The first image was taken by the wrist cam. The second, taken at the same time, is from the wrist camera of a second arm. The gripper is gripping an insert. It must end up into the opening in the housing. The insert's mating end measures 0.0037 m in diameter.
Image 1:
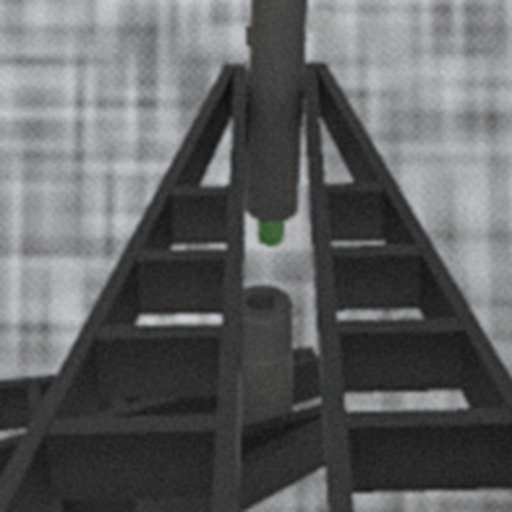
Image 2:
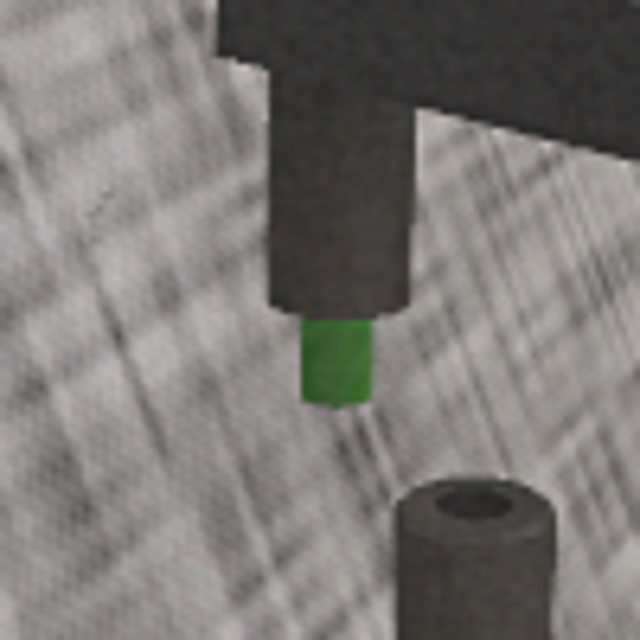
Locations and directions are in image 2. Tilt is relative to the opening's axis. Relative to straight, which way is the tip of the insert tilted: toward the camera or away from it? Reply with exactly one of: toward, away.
toward
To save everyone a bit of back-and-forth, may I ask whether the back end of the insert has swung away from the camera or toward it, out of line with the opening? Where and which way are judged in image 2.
Away
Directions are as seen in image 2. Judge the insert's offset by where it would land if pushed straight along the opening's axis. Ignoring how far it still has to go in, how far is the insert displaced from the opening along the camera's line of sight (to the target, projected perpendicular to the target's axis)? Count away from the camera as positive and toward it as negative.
+4 mm
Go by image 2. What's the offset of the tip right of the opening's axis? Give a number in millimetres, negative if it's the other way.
-7
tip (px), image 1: [270, 239]
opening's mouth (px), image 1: [261, 301]
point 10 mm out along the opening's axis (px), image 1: [260, 236]
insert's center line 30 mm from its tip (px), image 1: [277, 40]
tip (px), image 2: [336, 396]
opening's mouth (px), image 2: [474, 504]
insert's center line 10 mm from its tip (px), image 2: [340, 204]
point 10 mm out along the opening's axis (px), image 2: [477, 313]
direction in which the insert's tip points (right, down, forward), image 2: [-0.03, 0.97, 0.25]
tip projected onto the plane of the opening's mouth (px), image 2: [336, 475]
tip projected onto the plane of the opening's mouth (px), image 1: [270, 265]
